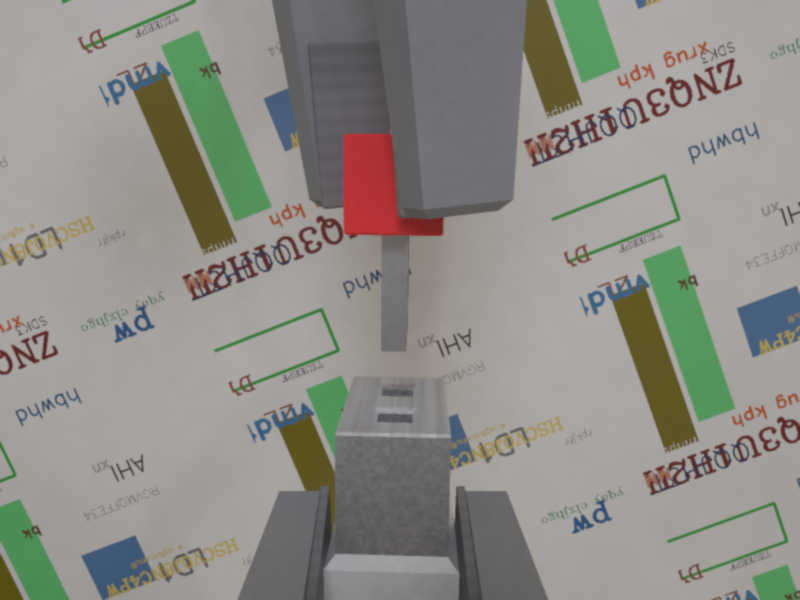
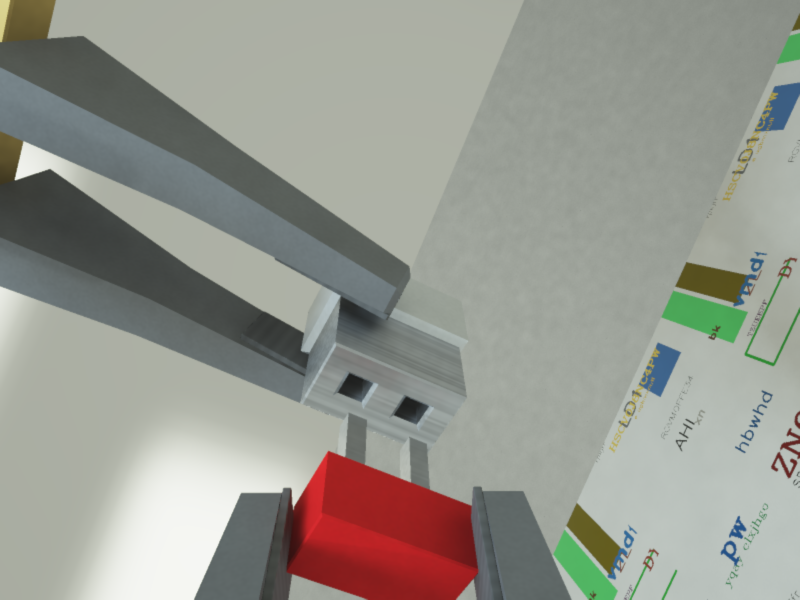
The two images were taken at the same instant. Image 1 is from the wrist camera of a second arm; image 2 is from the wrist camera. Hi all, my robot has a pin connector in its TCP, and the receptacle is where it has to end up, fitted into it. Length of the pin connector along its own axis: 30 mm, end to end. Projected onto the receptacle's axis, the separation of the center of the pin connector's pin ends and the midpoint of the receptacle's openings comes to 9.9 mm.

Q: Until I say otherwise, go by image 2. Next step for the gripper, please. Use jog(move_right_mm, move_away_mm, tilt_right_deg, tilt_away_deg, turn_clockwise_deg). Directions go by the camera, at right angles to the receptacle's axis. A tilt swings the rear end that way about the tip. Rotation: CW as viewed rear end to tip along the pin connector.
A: jog(-0.1, 0.2, 0, 0, 0)
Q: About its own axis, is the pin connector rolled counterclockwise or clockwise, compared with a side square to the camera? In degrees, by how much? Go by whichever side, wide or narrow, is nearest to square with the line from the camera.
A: clockwise, 26°
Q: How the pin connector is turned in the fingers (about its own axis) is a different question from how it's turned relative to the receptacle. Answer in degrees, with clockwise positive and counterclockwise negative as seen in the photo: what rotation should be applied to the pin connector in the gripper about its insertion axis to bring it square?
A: -27°
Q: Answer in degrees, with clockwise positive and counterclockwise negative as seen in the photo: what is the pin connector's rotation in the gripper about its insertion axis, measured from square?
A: +27°
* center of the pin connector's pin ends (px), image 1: (395, 338)
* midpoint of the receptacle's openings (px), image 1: (396, 401)
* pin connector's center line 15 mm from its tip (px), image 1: (396, 240)
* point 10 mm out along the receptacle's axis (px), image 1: (396, 338)
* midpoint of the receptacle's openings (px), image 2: (383, 401)
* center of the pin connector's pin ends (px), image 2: (383, 435)
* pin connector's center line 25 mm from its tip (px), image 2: (382, 546)
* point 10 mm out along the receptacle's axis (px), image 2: (383, 436)
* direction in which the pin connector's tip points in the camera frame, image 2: [0.00, -0.49, 0.87]
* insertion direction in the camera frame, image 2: [0.00, -0.49, 0.87]
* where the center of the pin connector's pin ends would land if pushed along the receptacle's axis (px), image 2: (384, 401)
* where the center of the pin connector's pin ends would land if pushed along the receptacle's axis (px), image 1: (394, 401)
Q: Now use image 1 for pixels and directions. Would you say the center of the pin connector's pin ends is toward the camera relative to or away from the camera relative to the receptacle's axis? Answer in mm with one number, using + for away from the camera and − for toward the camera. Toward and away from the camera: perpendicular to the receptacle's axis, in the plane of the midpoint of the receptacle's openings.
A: 0
